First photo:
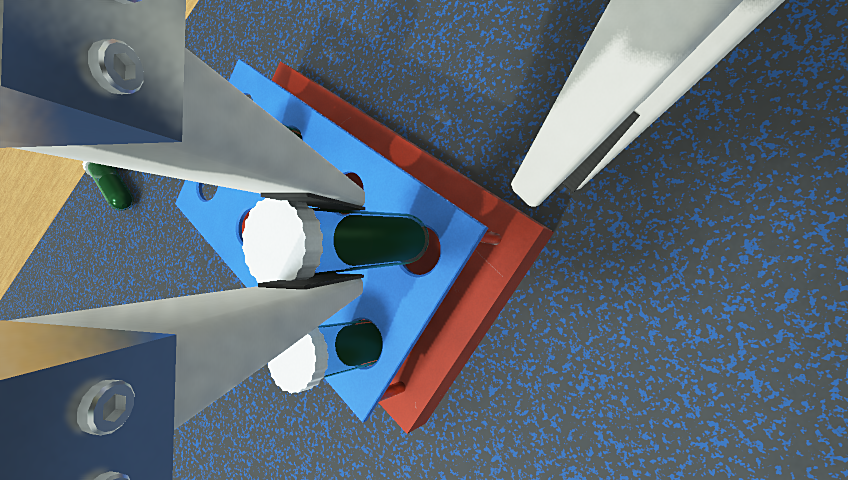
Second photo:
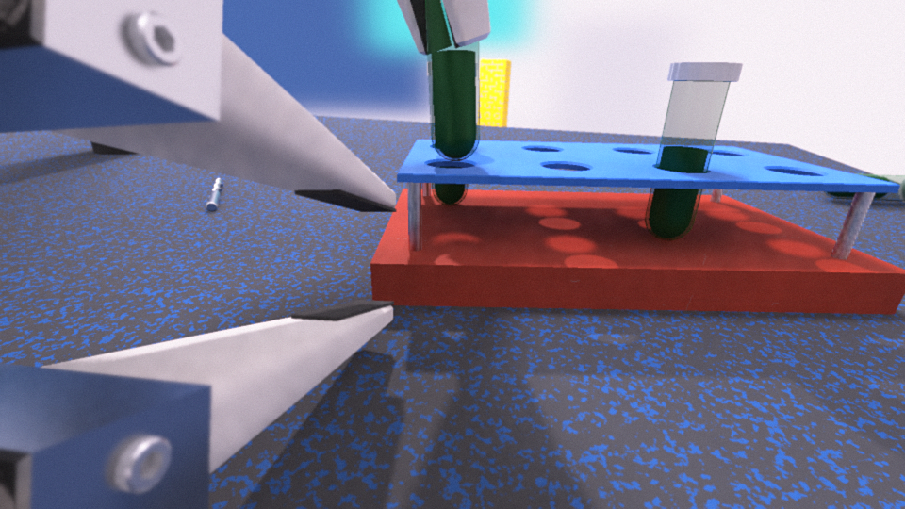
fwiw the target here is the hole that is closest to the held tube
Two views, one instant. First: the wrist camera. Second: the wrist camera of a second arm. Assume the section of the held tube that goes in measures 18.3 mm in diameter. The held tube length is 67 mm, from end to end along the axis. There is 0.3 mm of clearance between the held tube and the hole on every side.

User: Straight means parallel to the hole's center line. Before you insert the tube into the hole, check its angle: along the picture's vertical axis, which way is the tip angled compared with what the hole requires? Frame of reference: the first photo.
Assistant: Up
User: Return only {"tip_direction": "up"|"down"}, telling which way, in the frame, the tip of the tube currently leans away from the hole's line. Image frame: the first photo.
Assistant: {"tip_direction": "up"}
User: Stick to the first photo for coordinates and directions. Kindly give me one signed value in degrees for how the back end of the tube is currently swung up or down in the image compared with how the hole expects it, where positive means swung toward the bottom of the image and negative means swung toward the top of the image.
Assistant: +6°
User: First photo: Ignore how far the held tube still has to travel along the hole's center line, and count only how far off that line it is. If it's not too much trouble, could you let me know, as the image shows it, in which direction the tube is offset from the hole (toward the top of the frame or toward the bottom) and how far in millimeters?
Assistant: Toward the top of the frame, 4 mm
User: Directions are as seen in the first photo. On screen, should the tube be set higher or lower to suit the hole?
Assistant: lower
